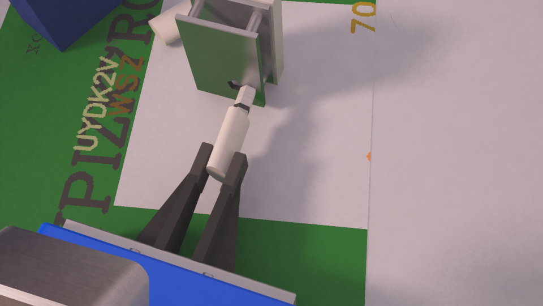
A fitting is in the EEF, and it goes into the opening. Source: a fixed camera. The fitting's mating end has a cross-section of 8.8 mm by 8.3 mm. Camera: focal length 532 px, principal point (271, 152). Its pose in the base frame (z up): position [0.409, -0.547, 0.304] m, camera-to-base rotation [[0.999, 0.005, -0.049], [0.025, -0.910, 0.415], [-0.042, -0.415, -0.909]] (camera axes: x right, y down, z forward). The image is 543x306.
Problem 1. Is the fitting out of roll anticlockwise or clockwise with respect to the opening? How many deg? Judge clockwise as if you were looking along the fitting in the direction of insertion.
Hard to tell from this view: probably between 7° clockwise and 21° anticlockwise. A closer look or another angle would help.
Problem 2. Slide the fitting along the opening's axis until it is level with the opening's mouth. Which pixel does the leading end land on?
(249, 88)
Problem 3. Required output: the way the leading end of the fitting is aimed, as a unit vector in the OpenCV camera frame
[0.29, -0.88, 0.36]
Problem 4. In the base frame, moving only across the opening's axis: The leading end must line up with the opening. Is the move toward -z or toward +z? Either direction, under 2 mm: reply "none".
none
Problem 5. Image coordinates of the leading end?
(249, 89)
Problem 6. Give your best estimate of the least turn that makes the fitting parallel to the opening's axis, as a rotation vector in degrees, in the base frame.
[-1, 0, -1]
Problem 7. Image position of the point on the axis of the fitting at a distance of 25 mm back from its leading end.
(234, 130)
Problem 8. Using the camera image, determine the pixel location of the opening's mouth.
(236, 85)
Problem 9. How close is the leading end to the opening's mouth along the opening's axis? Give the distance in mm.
0.3 mm
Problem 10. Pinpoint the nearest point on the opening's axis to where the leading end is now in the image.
(236, 86)
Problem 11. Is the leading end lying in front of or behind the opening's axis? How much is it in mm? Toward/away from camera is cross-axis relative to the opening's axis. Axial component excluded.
2.4 mm in front
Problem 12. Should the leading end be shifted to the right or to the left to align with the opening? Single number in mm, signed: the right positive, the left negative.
-6.9
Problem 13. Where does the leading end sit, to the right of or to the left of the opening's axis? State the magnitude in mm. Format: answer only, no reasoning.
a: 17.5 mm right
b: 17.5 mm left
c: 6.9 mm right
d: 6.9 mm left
c
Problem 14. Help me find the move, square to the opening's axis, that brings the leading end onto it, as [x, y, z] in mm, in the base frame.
[-7.0, 2.1, -0.3]
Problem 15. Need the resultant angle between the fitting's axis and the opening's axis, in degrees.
2
